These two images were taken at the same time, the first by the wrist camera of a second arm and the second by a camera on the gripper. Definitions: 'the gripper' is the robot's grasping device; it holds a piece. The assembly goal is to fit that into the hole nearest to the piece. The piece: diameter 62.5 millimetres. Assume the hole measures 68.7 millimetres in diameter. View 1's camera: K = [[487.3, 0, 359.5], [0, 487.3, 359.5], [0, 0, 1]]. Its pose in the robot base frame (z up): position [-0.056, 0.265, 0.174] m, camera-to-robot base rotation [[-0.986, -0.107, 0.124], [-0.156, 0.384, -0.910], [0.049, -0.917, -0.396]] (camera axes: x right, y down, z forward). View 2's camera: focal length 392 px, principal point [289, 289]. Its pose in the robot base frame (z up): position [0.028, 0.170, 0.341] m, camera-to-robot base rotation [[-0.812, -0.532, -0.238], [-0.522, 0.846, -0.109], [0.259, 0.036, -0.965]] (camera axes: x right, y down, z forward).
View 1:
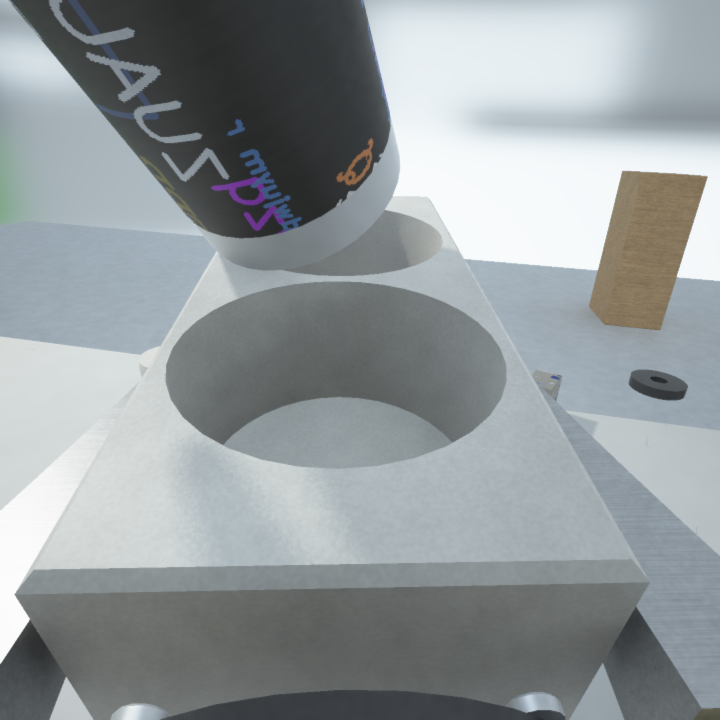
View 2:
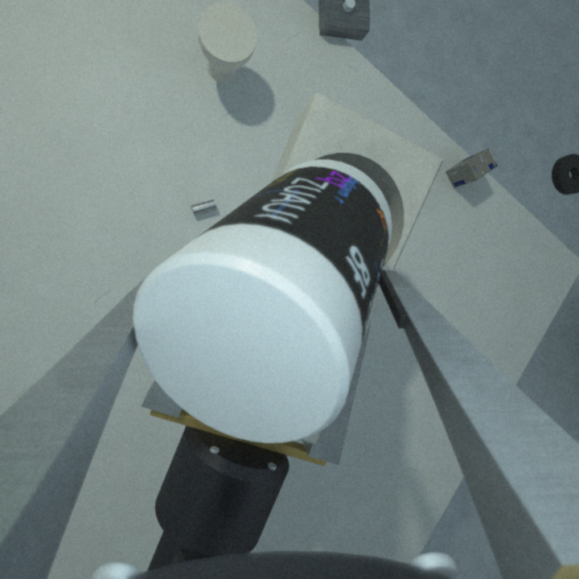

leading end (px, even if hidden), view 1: [299, 188]
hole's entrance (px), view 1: [339, 234]
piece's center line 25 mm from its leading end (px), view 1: [263, 116]
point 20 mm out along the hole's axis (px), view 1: [339, 171]
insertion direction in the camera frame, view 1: [-0.02, 0.84, 0.55]
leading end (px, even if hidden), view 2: [325, 225]
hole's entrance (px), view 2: [343, 220]
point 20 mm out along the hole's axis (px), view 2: [355, 221]
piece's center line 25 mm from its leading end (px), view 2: [311, 245]
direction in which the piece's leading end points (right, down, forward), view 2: [0.32, -0.48, 0.82]
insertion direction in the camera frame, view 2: [-0.17, -0.18, 0.97]
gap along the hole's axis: 16.6 mm
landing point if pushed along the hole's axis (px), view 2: [317, 224]
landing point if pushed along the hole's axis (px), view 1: [301, 242]
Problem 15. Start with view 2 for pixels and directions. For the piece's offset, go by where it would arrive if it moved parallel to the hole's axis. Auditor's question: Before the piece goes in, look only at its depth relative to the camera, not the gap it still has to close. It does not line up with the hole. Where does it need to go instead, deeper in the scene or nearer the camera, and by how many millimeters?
Deeper in the scene, 13.7 mm
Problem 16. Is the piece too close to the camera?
Yes.
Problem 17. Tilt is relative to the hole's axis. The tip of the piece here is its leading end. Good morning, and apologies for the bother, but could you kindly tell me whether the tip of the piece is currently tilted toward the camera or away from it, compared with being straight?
Away
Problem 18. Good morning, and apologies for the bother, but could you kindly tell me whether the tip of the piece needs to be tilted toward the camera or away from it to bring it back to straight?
Toward
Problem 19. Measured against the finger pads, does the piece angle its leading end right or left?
right
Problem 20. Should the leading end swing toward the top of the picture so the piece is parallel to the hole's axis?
no
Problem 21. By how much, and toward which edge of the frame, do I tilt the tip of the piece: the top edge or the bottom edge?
21° toward the bottom edge
